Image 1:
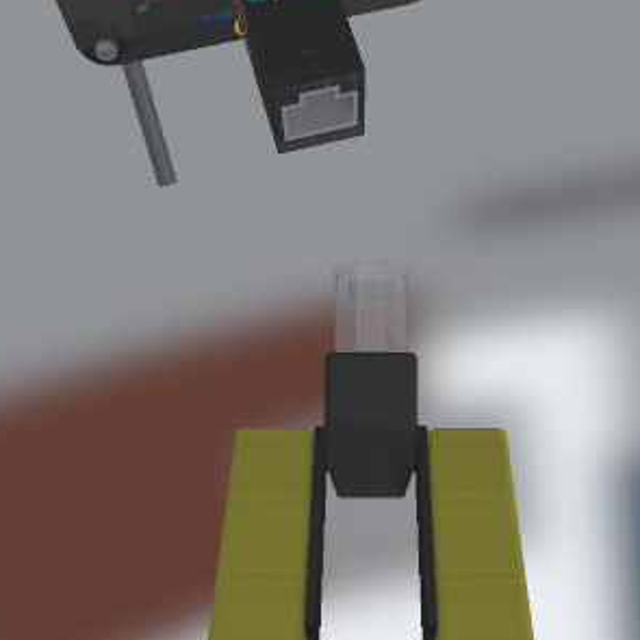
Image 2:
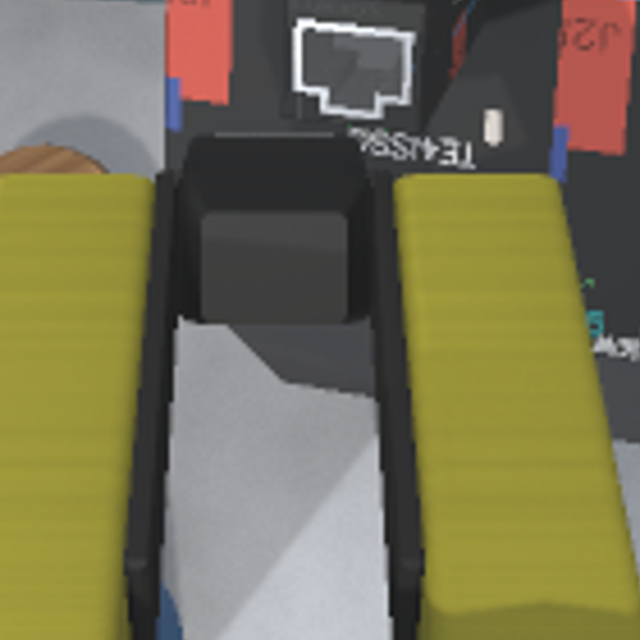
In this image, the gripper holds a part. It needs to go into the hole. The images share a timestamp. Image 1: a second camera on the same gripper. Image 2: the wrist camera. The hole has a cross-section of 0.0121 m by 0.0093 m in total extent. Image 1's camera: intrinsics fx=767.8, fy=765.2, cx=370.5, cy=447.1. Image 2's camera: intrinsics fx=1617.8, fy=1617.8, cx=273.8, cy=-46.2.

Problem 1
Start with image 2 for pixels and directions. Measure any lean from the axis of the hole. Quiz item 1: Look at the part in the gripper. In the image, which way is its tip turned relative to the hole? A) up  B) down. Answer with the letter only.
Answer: B
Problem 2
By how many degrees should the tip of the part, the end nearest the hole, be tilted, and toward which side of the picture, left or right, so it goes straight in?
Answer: 16° to the right
